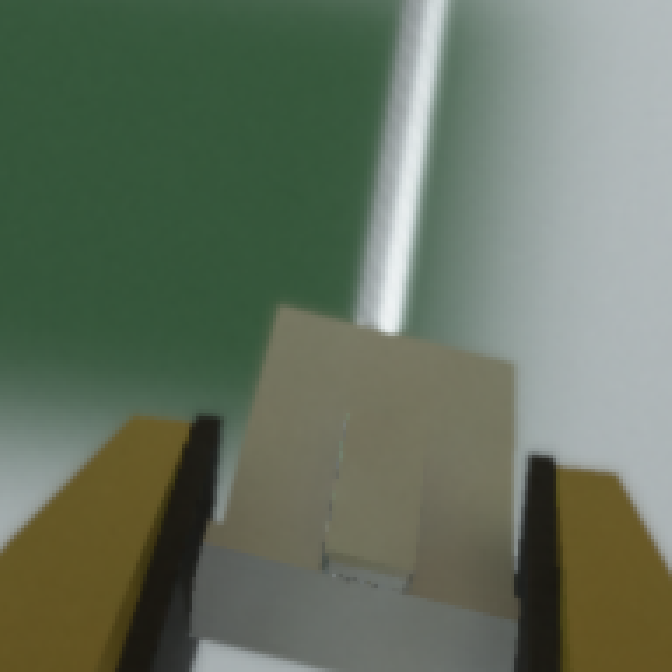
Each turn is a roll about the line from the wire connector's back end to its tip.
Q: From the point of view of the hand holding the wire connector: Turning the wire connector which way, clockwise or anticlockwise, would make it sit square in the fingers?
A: anticlockwise
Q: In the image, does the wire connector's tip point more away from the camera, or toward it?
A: away
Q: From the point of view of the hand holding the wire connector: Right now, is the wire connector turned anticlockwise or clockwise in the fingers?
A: clockwise
